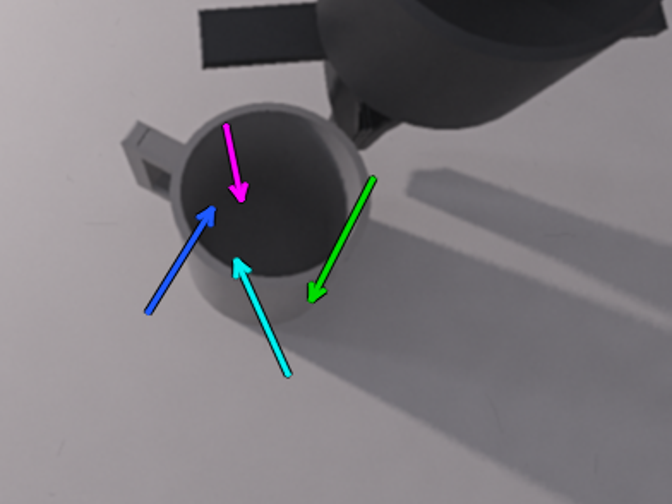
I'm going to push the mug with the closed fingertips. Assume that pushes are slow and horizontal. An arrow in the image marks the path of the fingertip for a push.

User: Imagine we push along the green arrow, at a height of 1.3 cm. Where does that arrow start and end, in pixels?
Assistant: From [373, 178] to [311, 299]

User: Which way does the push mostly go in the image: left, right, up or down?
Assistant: down

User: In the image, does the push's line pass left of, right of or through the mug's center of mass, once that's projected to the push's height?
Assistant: Right of it

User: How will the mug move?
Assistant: It slides, and turns clockwise by about 55° (seen from above).
